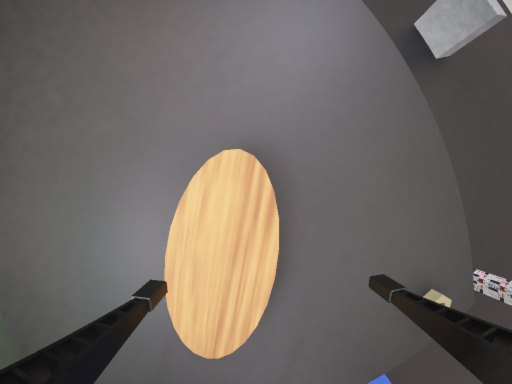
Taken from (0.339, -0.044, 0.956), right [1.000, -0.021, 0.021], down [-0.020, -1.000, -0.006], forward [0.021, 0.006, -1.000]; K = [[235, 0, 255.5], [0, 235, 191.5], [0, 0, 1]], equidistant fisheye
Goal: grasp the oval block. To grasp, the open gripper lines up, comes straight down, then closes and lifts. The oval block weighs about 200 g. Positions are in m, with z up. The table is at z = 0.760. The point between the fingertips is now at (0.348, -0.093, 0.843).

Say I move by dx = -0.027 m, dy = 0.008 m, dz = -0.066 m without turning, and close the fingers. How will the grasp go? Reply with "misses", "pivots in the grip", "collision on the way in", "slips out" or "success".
success
